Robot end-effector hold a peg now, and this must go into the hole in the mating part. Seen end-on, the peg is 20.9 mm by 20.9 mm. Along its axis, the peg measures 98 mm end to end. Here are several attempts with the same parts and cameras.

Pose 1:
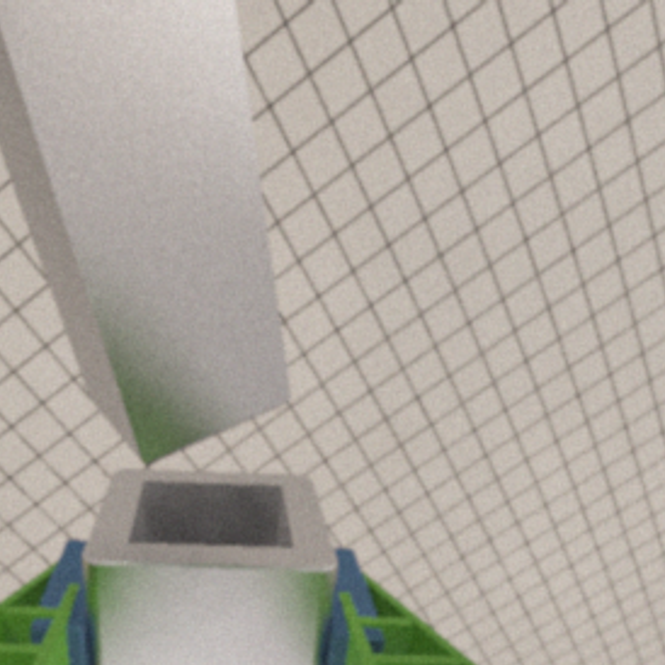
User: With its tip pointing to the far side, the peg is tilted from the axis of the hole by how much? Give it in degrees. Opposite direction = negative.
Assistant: +14

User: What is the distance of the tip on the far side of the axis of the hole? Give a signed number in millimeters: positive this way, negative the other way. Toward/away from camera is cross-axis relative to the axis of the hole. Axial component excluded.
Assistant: +3

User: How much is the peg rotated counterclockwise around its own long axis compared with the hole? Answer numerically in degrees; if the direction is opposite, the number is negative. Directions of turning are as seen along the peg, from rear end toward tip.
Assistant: +26

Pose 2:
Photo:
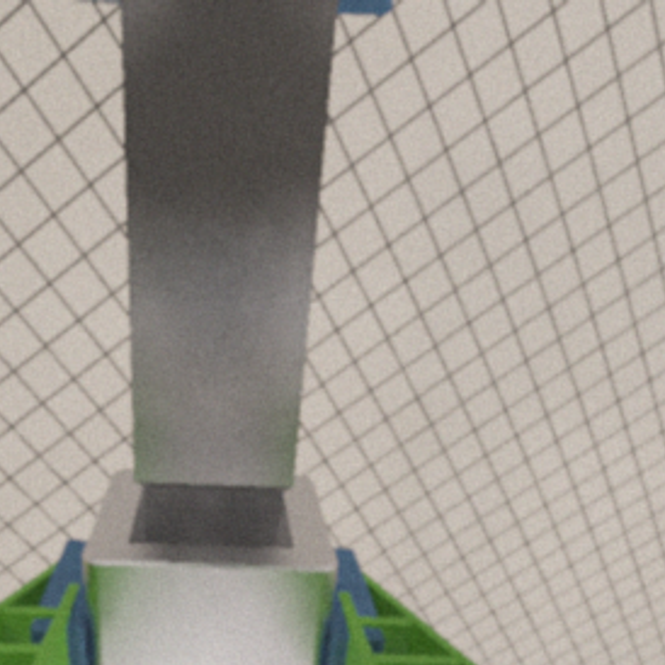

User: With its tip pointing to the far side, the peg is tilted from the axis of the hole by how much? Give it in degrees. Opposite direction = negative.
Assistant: 0

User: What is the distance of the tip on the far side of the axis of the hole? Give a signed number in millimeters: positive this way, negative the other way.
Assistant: +5

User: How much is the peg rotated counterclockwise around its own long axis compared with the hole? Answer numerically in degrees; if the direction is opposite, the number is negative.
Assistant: 0
